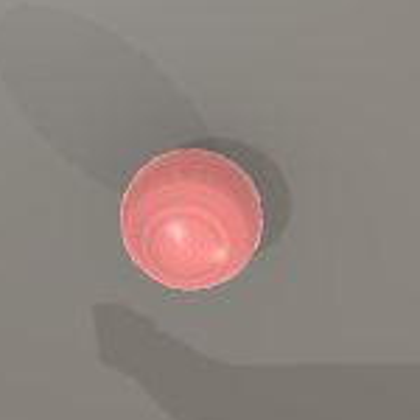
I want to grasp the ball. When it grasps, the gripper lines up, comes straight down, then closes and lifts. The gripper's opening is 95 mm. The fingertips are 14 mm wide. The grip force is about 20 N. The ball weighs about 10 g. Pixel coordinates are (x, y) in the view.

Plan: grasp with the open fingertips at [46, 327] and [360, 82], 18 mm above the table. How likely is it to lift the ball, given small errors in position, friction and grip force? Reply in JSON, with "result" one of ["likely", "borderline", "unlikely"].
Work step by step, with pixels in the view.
Way in: clear.
The fingers overlap it by 14 mm from their tips.
Width at the pads: 30 mm
Once gripped, the pads press on it about 10° from head-on.
Weight: about 10 g
Center of mass: [192, 219], 2 mm horizontally from the middle of where it's gripped
The pads can hold that.
Answer: {"result": "likely"}
